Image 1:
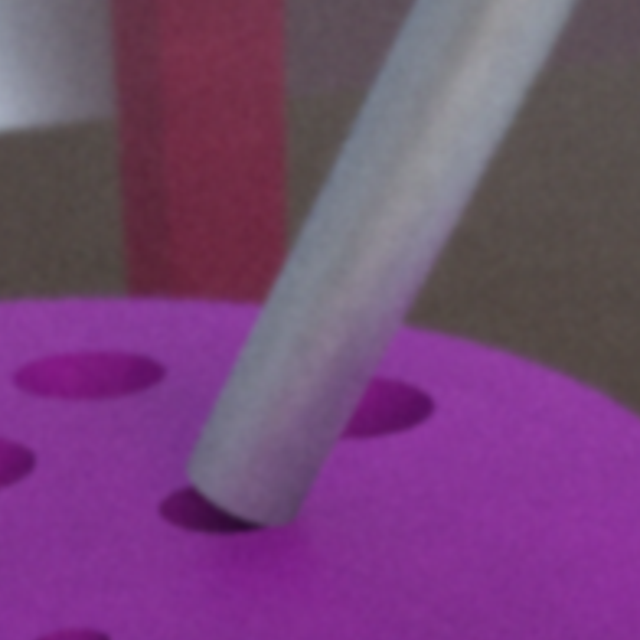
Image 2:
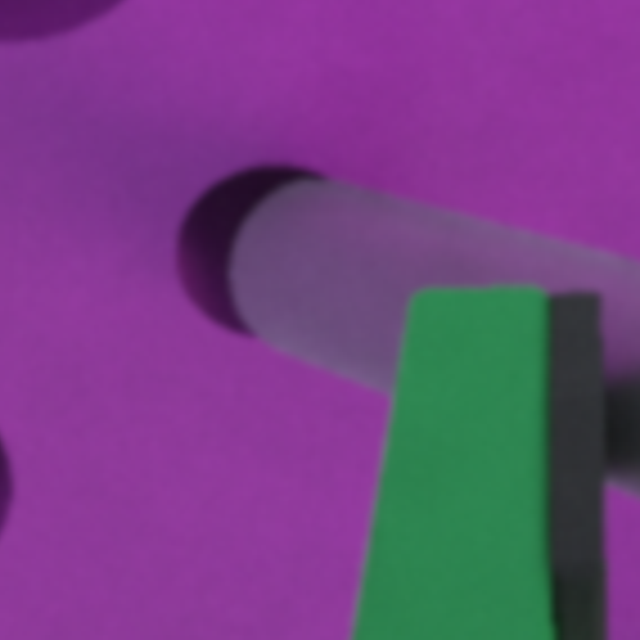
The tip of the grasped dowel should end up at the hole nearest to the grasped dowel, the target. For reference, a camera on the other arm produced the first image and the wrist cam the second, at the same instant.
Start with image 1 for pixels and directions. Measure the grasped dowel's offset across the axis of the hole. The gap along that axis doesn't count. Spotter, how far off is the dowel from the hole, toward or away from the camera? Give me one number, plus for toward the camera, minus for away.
+2.0 mm
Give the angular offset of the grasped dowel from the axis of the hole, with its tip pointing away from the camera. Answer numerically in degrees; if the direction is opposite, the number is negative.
6
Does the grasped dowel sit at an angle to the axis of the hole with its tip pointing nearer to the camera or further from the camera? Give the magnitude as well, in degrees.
6° further
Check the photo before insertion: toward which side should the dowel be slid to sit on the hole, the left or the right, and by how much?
The left, 1.6 mm
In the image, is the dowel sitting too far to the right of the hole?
Yes
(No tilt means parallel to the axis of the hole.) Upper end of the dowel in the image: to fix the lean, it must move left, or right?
left
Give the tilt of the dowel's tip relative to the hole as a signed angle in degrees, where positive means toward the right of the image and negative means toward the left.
-26°
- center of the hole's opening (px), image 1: x=225, y=506
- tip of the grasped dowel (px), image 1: x=241, y=488
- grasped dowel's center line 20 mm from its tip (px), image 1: x=341, y=297
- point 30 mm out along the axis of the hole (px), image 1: x=214, y=173
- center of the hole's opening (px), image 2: x=273, y=252
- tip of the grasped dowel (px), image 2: x=315, y=267
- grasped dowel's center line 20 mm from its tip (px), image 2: x=440, y=309
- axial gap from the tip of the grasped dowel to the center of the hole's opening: 2.6 mm
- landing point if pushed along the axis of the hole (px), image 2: x=314, y=248
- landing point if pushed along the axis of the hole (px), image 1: x=242, y=514
